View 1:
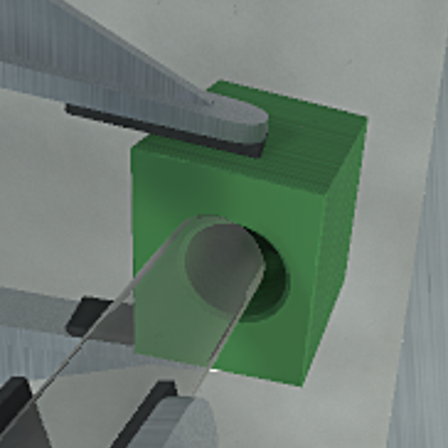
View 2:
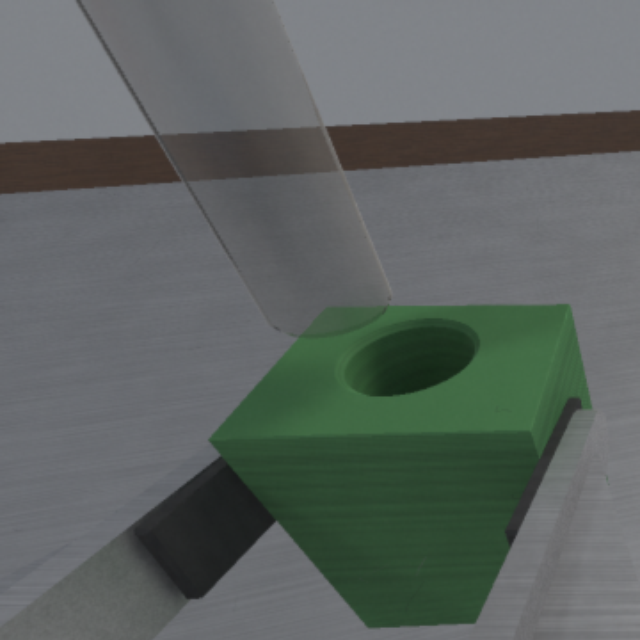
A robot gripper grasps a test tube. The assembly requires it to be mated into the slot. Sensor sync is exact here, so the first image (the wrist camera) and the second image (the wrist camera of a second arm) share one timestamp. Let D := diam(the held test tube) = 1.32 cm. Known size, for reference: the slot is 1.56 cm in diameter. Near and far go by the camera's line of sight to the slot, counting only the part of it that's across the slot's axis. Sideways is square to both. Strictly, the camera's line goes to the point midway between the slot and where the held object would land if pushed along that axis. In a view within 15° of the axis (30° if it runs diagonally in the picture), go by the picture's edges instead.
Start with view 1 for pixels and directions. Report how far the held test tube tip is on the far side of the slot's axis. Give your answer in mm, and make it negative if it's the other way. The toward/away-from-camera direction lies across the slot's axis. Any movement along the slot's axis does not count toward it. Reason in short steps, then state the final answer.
View 1: tip at (219, 255), slot at (234, 273)
View 2: tip at (334, 310), slot at (409, 354)
Let g be the gap along the axis, d the offset away from view 1's camera, and s the offset to the right in view 1
s ≈ -3.1 mm
In view 1 it looks -1.0 mm out along the axis: 0.52 g + 0.86 d + 0.02 s = -1.0
In view 2 it looks 7.4 mm out along the axis: 0.86 g - 0.44 d + 0.28 s = 7.4
Solving: g = 6.9 mm, d = -5.3 mm
Answer: -5.3
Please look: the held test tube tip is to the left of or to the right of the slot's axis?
Left
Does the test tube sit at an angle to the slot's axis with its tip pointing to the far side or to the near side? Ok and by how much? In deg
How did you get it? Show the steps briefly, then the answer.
If it were straight, the test tube would be seen about 31° from end-on
It's seen about 33° from end-on
Its rear end leans 33 - 31 = 2° to the far side, so its tip points to the near side
Answer: Near side, 2°
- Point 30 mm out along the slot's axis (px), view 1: (164, 378)
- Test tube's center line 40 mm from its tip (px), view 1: (99, 427)
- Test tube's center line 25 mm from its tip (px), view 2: (217, 74)
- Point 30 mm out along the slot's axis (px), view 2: (291, 97)
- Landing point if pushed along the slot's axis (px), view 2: (358, 357)
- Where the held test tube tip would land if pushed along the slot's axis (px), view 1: (233, 236)
